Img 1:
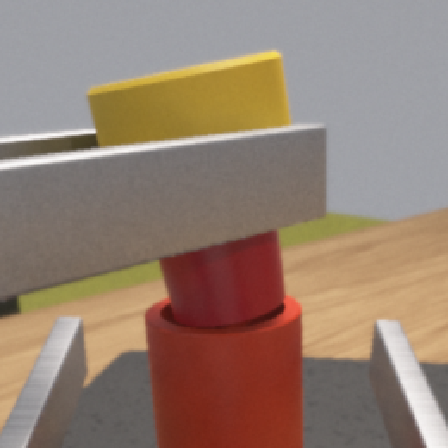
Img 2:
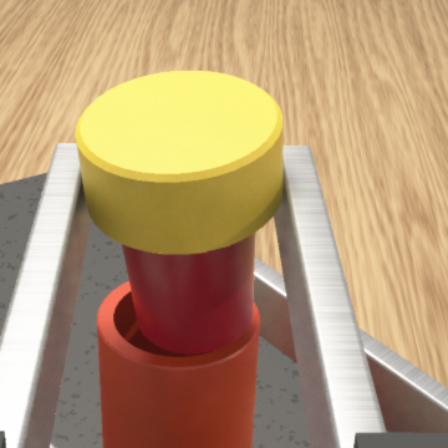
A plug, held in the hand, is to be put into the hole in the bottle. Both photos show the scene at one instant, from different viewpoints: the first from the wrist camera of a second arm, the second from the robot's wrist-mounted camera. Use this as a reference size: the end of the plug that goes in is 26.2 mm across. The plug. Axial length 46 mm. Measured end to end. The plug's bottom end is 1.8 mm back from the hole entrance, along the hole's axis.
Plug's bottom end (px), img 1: (229, 304)
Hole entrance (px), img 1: (222, 308)
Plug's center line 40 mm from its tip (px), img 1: (189, 106)
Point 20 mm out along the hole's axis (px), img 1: (217, 215)
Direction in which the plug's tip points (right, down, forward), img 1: [0.18, 0.90, 0.39]
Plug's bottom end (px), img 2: (195, 311)
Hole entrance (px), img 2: (178, 315)
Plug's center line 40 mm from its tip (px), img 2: (181, 148)
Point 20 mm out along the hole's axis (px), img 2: (179, 233)
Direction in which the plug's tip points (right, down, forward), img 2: [0.06, 0.81, 0.59]
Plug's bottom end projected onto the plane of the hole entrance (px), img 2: (194, 318)
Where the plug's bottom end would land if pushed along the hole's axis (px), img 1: (230, 312)
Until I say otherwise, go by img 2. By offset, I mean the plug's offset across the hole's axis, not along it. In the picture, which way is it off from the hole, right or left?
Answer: right
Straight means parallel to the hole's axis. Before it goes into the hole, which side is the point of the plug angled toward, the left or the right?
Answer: It's angled toward the right.
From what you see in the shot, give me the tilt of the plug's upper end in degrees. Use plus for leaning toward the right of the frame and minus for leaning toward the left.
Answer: -4.5°
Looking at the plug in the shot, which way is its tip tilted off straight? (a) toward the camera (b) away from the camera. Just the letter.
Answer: b
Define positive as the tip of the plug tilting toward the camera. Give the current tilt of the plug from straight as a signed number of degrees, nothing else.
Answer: -6.7
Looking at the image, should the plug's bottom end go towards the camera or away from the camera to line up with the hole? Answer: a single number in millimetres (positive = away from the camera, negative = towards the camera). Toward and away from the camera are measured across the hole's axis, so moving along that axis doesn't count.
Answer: 1.1
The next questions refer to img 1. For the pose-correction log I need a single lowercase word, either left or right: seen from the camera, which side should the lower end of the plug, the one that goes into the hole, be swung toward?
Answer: left
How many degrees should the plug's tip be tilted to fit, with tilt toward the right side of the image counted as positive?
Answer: -7.9°
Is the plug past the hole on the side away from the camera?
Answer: No
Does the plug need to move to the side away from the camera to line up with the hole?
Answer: Yes
